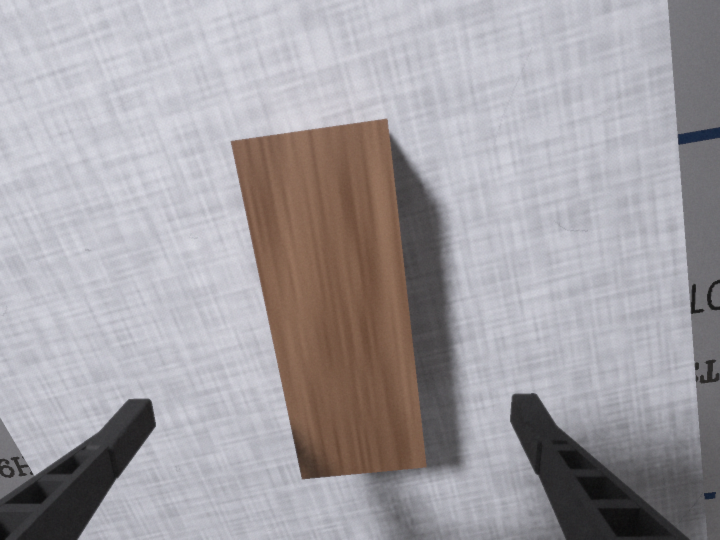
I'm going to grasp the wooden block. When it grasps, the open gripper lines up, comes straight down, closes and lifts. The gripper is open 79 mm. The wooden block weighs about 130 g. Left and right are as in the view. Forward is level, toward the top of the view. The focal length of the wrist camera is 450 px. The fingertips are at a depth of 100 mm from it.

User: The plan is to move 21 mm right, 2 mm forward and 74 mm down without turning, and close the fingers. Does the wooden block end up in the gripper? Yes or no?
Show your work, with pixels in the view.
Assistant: Open fingertips: [297, 293] and [506, 289]
Their height above the table: 12 mm
Way in: a finger hits the wooden block at [280, 336].
Answer: No
